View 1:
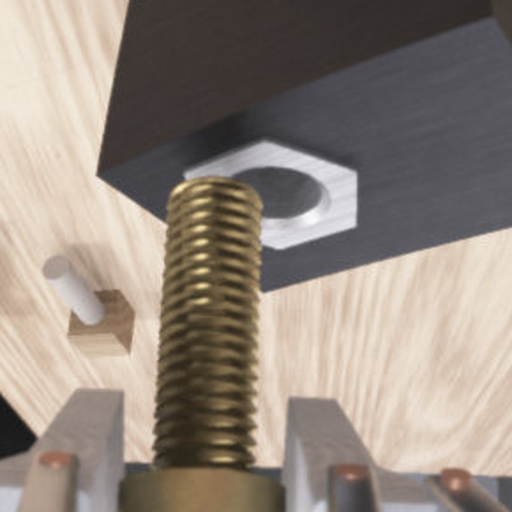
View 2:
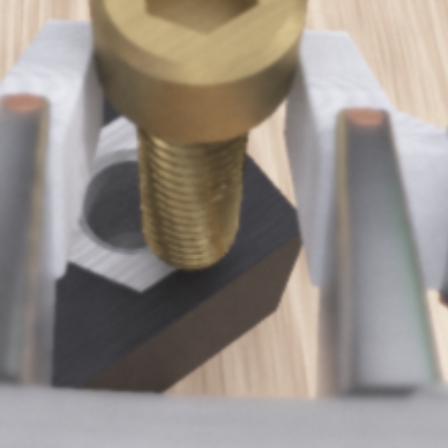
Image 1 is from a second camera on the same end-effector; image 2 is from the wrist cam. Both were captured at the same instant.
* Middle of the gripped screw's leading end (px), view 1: (215, 199)
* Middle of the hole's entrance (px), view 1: (273, 200)
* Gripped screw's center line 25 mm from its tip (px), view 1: (210, 307)
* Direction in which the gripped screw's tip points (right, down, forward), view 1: [0.03, -0.97, 0.25]
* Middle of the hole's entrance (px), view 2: (131, 200)
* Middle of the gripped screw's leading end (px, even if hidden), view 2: (189, 227)
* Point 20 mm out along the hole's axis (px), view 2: (130, 158)
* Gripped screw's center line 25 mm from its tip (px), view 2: (191, 170)
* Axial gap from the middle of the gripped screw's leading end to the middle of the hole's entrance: 7.2 mm
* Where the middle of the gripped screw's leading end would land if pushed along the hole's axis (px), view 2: (187, 241)
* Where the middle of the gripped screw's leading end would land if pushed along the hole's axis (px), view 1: (217, 172)

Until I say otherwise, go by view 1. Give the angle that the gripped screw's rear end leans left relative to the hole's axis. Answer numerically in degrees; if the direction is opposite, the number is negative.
-1.7

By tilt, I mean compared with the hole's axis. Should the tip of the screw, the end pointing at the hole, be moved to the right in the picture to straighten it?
Yes

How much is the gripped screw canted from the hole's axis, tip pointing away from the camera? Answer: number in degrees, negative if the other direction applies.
-2.0

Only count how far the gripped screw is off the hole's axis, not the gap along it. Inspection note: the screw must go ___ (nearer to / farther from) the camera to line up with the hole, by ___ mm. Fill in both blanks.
Farther from, 9.2 mm

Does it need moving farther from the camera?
Yes.

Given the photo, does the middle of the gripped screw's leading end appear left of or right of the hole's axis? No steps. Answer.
Left

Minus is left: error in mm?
-12.5 mm
